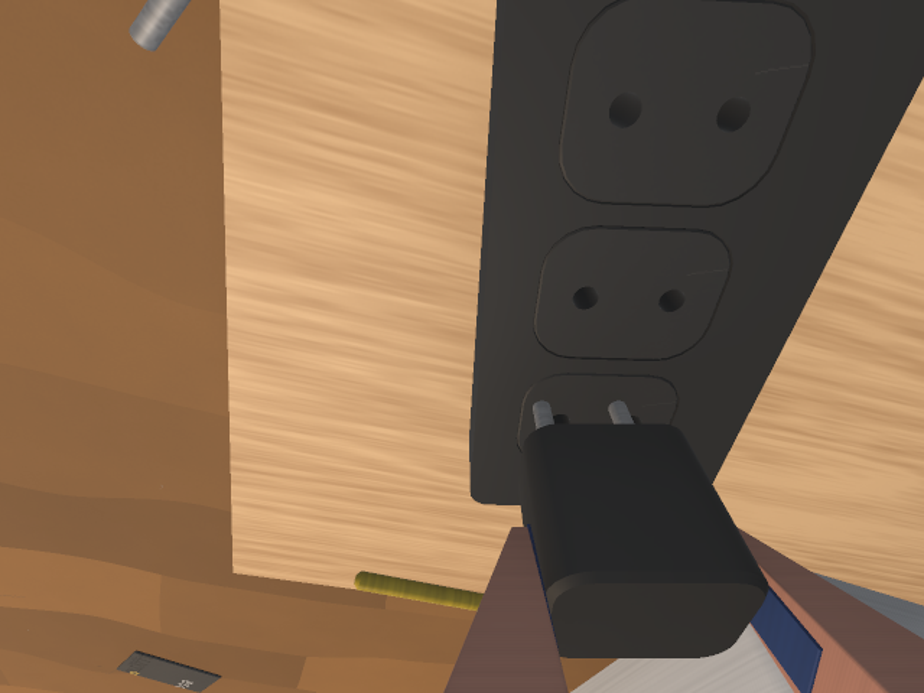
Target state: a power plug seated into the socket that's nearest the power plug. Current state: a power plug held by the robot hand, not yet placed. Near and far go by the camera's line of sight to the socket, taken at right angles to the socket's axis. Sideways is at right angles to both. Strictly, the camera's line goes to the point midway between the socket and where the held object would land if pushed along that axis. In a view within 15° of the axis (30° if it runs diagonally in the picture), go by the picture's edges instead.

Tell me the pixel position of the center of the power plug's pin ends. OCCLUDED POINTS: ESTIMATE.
(578, 406)

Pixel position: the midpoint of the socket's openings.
(595, 422)

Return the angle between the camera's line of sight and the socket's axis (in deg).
46

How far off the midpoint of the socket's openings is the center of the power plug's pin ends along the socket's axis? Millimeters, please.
1.4 mm

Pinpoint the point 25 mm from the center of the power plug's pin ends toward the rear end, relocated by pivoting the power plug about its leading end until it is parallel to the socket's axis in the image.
(604, 486)

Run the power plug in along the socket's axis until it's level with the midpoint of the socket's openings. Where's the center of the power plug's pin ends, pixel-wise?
(577, 402)

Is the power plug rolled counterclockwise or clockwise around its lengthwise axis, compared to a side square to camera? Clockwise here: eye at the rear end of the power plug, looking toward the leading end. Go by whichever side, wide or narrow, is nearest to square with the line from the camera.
Clockwise

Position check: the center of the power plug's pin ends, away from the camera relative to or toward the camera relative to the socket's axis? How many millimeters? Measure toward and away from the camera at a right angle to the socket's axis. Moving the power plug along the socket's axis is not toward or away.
8.8 mm toward

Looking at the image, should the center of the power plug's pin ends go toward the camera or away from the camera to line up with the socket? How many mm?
8.8 mm away

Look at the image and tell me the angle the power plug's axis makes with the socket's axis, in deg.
0
